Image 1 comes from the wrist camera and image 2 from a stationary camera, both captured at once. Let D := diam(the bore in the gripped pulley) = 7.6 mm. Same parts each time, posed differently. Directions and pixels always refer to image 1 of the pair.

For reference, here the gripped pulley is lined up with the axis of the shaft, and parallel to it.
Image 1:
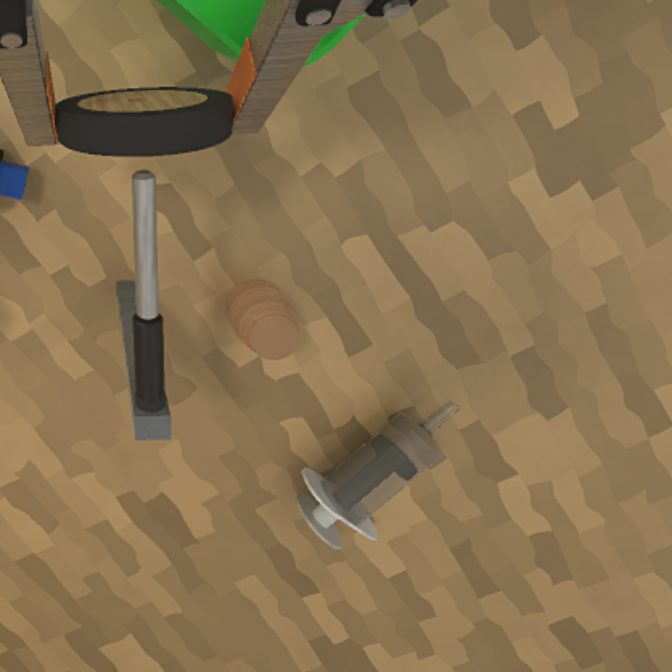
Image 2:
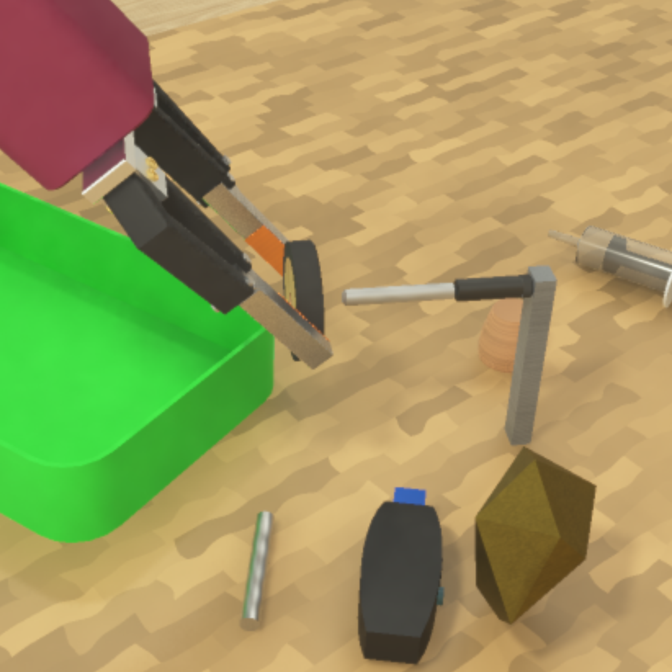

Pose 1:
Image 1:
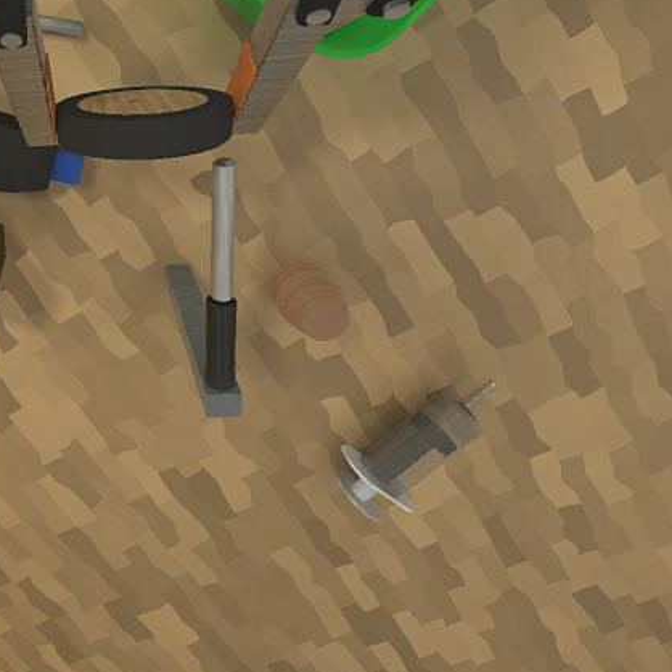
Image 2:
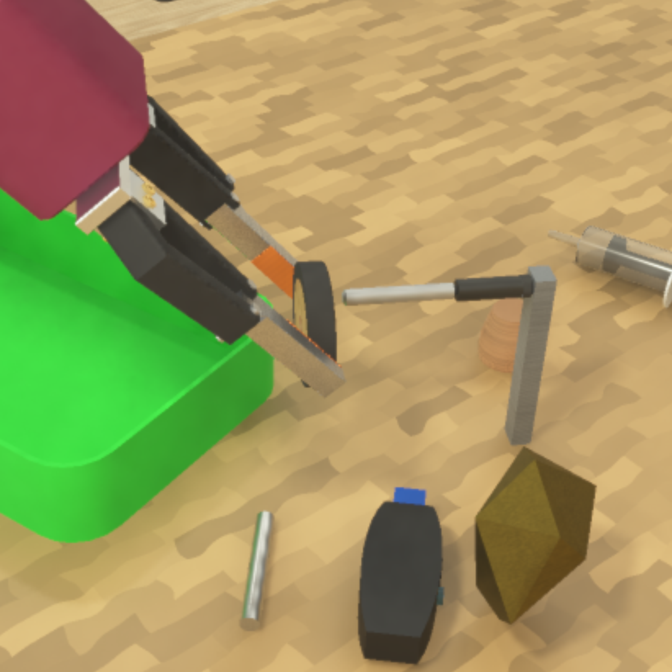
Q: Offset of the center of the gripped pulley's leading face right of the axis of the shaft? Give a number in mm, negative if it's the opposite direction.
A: -24.2
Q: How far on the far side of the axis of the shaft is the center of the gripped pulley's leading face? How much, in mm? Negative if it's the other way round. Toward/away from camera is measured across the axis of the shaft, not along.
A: -11.0
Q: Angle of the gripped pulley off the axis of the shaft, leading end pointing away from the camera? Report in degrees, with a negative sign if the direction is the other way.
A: 0
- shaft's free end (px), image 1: [224, 159]
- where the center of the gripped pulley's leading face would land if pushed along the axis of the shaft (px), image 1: [143, 170]
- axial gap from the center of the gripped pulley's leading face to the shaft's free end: 10.8 mm

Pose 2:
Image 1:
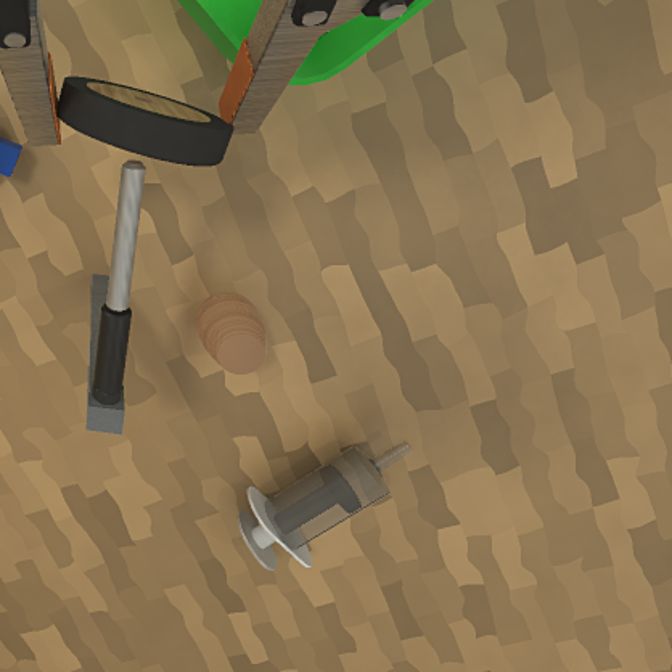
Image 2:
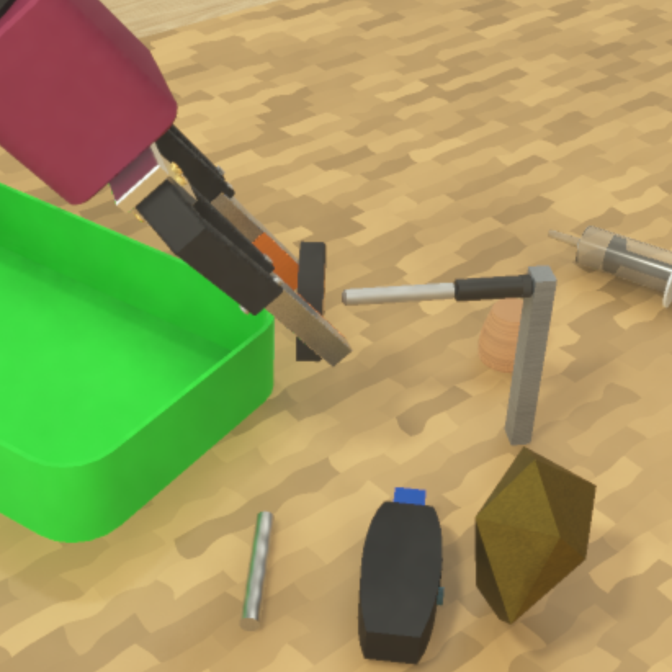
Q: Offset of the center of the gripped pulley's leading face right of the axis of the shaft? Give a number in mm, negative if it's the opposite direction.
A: -0.2
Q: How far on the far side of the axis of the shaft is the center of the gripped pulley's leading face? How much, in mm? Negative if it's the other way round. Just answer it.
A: +1.6
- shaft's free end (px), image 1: [134, 162]
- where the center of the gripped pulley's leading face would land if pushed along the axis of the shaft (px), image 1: [133, 160]
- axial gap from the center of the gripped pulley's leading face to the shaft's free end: 7.9 mm

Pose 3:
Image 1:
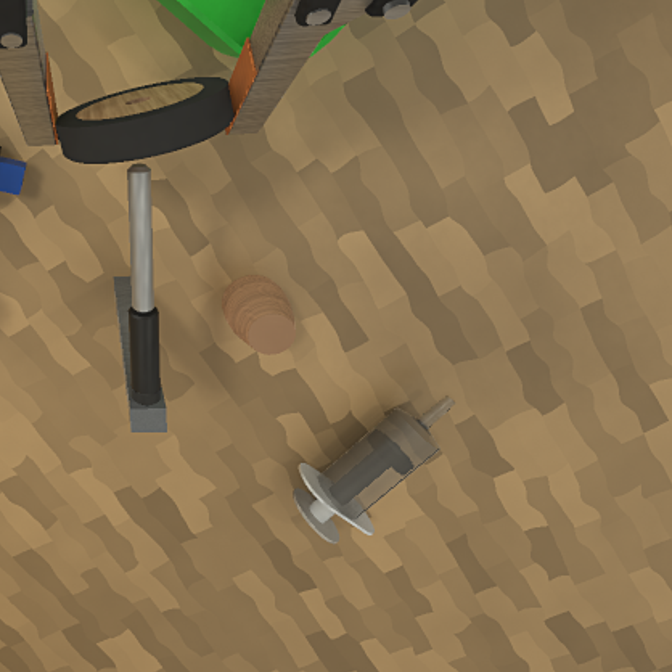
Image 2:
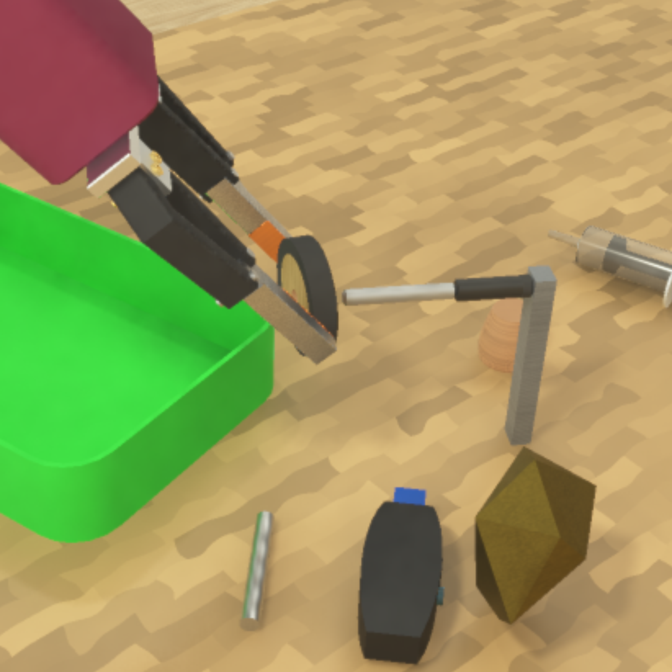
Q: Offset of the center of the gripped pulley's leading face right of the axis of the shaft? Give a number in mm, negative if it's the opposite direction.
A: +2.3
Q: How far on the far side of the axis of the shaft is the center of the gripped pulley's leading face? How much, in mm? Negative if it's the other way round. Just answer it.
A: -1.2
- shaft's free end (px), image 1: [138, 165]
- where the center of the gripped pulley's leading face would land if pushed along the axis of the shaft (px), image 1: [146, 166]
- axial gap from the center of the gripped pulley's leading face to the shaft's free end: 9.8 mm
